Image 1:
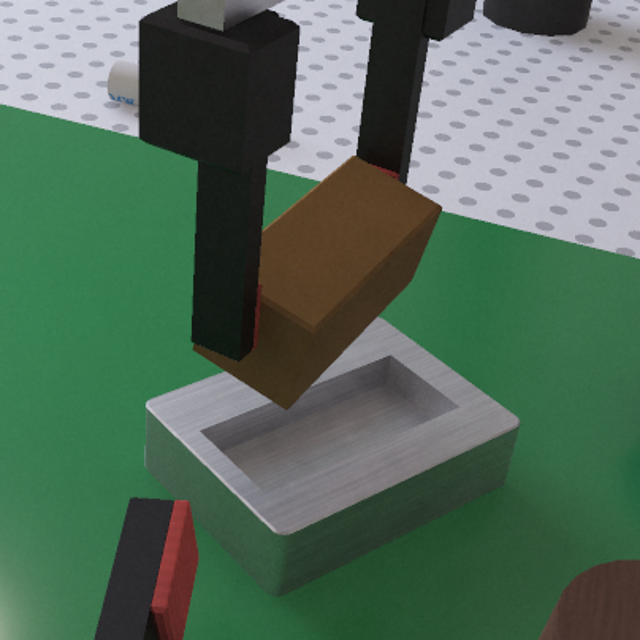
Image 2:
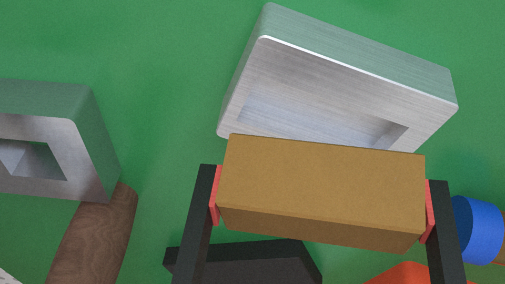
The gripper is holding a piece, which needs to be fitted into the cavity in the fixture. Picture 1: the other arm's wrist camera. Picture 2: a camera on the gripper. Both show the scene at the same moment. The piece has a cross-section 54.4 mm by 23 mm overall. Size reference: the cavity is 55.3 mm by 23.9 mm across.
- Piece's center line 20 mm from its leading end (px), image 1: (332, 244)
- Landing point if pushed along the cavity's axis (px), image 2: (323, 105)
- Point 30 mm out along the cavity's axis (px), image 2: (317, 195)
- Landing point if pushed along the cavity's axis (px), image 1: (298, 402)

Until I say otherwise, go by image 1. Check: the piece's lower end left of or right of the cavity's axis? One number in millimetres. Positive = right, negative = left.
-8.2
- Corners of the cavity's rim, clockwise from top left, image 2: (258, 75), (409, 127), (372, 165), (235, 120)

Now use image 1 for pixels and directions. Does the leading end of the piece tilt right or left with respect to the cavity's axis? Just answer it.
Left
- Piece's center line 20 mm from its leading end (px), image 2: (315, 222)

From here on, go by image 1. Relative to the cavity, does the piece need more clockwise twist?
Yes.
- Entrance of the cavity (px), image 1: (333, 418)
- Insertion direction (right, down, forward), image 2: [0.13, -0.75, 0.64]

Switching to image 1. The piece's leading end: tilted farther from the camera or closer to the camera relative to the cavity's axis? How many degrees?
Farther, 8.7 degrees

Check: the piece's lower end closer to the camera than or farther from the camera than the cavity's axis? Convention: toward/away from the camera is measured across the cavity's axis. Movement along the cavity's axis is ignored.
Farther
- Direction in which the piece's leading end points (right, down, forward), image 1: [-0.23, 0.65, 0.73]
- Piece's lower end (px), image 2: (322, 159)
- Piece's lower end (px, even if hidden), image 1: (307, 316)
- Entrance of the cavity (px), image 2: (320, 123)
